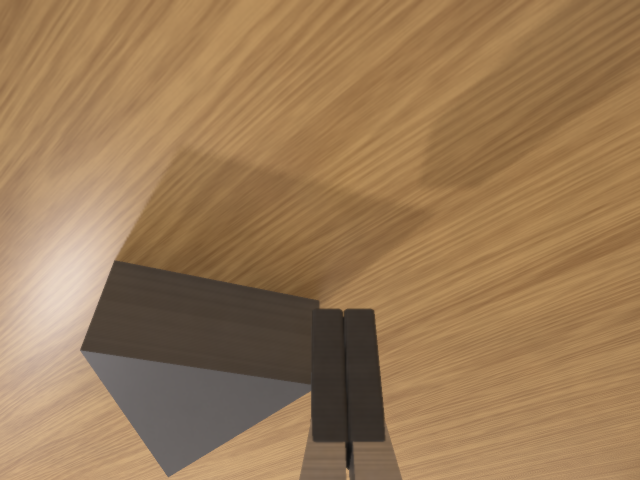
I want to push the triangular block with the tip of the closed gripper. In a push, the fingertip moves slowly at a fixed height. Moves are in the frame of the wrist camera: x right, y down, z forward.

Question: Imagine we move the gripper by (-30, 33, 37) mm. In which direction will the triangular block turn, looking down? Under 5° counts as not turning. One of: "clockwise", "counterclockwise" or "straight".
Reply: clockwise

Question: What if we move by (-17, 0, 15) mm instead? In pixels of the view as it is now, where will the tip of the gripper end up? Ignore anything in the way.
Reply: (283, 318)

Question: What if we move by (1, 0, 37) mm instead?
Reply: (338, 308)

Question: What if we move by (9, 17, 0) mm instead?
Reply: (373, 389)

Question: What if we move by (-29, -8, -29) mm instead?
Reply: (211, 316)

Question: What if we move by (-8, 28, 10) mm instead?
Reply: (313, 412)

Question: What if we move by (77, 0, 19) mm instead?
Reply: (581, 316)
